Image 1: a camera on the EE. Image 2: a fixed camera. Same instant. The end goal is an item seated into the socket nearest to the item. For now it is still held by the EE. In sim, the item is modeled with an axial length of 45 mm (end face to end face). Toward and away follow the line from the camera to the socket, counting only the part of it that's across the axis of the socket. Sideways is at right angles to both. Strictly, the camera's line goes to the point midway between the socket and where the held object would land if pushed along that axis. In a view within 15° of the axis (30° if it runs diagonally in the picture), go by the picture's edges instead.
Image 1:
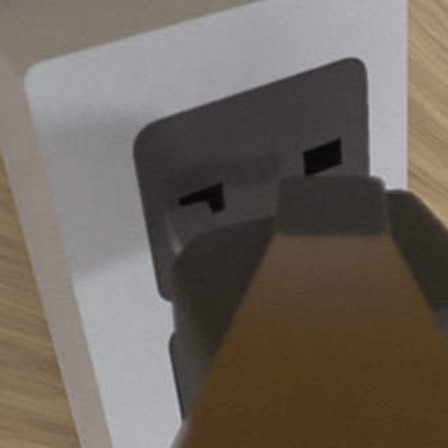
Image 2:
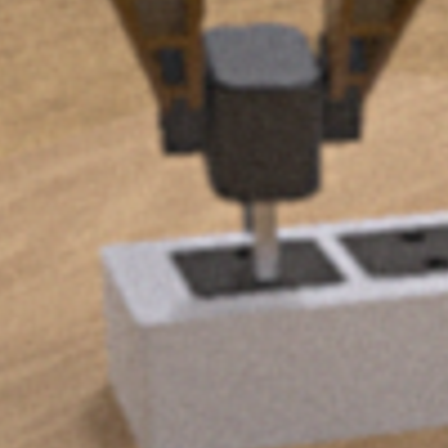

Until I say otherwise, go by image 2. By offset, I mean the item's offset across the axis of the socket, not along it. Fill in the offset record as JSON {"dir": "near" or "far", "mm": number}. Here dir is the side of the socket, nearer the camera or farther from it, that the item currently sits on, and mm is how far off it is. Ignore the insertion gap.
{"dir": "near", "mm": 4}
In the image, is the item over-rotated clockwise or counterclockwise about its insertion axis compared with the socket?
clockwise
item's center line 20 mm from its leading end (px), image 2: (258, 165)
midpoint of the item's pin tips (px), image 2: (257, 252)
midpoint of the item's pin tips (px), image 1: (255, 200)
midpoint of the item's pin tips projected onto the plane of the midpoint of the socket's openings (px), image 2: (258, 272)
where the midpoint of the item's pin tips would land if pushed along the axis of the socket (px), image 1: (241, 187)
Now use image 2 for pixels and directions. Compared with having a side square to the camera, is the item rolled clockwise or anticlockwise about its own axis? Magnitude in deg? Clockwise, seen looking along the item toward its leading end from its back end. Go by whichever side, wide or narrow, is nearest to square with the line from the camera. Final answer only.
8 degrees anticlockwise
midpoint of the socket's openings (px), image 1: (264, 180)
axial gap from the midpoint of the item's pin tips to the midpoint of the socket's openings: 4 mm
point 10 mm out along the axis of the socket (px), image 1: (297, 208)
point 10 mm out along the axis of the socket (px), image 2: (254, 221)
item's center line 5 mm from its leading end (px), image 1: (266, 217)
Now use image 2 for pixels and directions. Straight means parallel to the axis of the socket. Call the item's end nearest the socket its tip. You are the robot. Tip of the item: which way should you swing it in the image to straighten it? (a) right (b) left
a
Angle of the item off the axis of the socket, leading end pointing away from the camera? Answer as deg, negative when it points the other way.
10
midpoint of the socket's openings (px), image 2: (256, 266)
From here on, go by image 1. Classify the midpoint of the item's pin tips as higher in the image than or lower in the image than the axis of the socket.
lower
